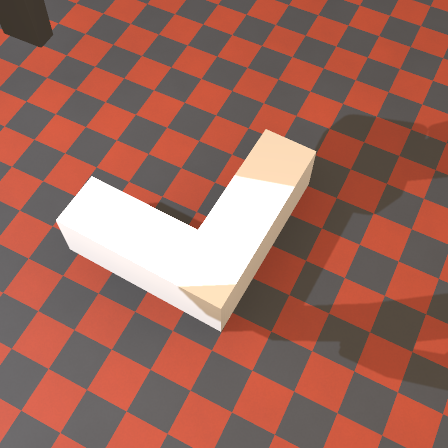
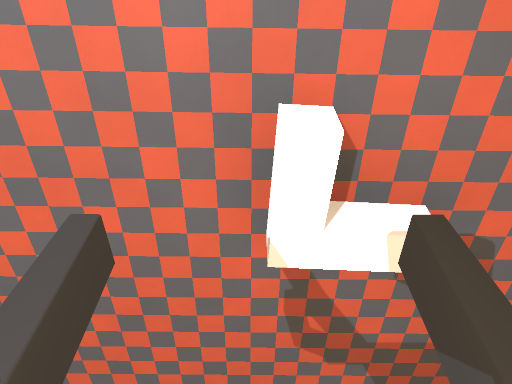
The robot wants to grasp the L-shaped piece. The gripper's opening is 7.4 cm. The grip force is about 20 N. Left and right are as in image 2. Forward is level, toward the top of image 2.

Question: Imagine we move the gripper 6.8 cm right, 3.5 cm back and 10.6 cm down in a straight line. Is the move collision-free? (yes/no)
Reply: no
